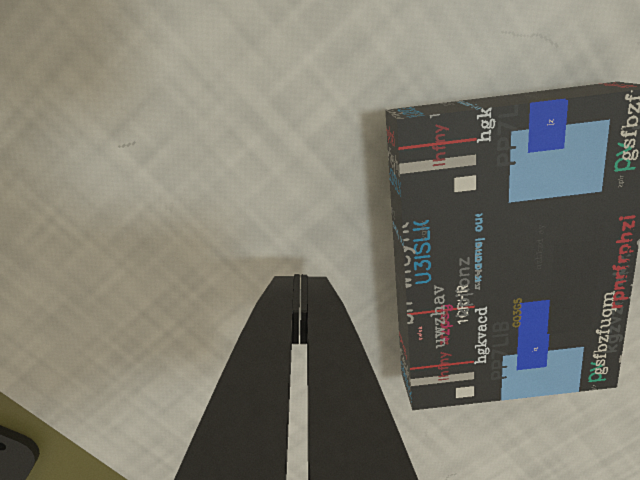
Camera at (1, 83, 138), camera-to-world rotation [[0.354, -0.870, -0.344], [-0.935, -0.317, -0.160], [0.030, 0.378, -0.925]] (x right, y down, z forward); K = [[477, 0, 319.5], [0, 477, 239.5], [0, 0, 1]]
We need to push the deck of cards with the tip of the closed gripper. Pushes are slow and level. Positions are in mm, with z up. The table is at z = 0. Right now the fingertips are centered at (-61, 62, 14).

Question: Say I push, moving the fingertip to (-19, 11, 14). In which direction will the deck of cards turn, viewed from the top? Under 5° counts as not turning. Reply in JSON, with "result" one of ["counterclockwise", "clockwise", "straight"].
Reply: {"result": "clockwise"}
